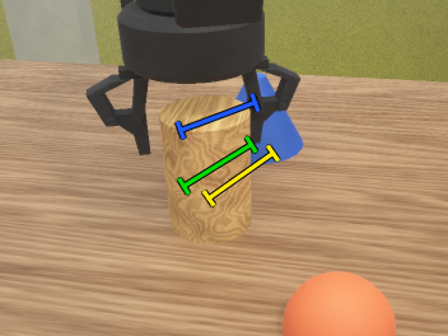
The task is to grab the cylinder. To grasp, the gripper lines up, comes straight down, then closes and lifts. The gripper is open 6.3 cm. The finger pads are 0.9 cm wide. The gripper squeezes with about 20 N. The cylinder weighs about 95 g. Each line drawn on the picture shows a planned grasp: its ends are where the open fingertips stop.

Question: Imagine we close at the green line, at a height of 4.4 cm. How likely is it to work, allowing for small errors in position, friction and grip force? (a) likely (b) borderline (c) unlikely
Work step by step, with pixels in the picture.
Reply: Open fingertips: (183, 186) and (251, 144)
Way in: clear.
The fingers overlap it by 3.0 cm from their tips.
Width at the pads: 5.1 cm
Once gripped, the pads press on it about 10° from head-on.
Weight: about 95 g
Center of mass: (208, 168), 1.0 cm horizontally from the middle of where it's gripped
The pads can hold that.
Answer: a
